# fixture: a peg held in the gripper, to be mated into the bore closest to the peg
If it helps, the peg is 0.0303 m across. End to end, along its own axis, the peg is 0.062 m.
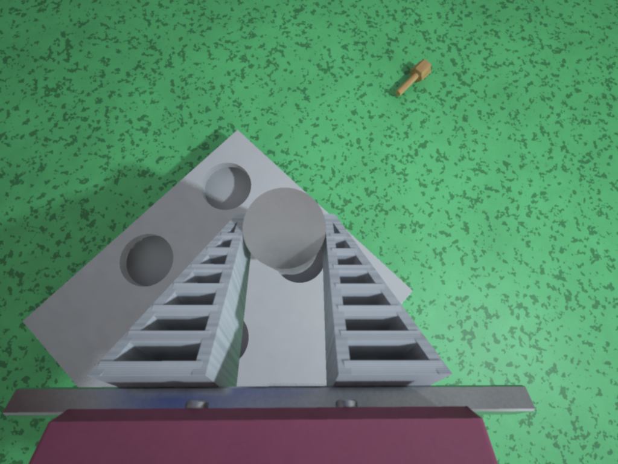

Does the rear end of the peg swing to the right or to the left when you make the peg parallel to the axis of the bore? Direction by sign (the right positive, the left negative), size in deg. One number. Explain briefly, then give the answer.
Tip at (291, 248)
50 mm back along its center line: (286, 233)
If it were straight, that would be at (286, 232)
The difference has a component of 0.0 px to the left
At about 2.46 px/mm, that's 0.0 / 2.46 = 0.0 mm
Its rear end leans asin(0.0 / 50) = 0° that way
Answer: 0
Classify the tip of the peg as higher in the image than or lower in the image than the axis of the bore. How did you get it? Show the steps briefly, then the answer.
Tip at (291, 248), bore at (299, 256)
Gap along the axis ≈ 28.7 mm
Pushed straight in, it lands at (292, 253)
Its miss has a component of 2.5 px toward the top of the picture
Scale that way ≈ 1.45 px/mm
Offset = 2.5 / 1.45 = 1.7 mm
Answer: higher
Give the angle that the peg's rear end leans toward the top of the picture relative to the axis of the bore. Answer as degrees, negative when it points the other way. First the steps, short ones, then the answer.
Tip at (291, 248)
50 mm back along its center line: (286, 233)
If it were straight, that would be at (286, 232)
The difference has a component of 0.5 px toward the bottom of the picture
At about 2.42 px/mm, that's 0.5 / 2.42 = 0.2 mm
Its rear end leans asin(0.2 / 50) = 0° that way
Answer: 0
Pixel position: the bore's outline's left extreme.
(273, 256)
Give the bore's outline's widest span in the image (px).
52 px
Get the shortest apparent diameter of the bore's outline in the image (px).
51 px
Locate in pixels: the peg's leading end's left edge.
(265, 248)
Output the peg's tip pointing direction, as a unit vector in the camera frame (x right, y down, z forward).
[-0.02, 0.19, 0.98]
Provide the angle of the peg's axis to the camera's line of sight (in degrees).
8°
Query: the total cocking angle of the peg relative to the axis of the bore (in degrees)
0°
